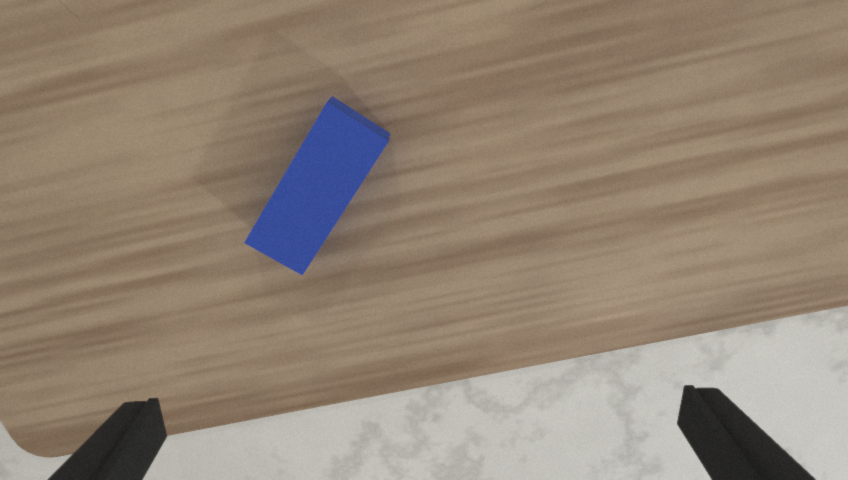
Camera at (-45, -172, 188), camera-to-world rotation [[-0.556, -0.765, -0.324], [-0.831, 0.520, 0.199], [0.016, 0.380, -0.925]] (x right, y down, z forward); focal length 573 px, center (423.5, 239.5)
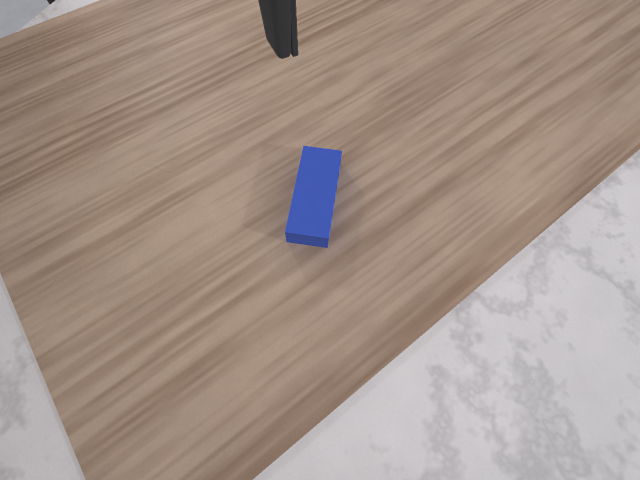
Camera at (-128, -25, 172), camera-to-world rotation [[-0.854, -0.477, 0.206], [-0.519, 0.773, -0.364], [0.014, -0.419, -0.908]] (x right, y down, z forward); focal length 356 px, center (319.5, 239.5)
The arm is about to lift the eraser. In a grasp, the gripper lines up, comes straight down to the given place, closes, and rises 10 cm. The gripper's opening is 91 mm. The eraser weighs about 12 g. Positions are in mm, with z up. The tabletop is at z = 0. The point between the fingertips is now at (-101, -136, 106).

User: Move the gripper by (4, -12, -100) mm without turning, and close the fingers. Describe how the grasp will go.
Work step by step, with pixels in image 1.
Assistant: Open fingertips: (303, 190) and (578, 185)
Their height above the table: 6 mm
Way in: a finger hits the eraser at (298, 207).
Answer: A finger hits the eraser on the way in.
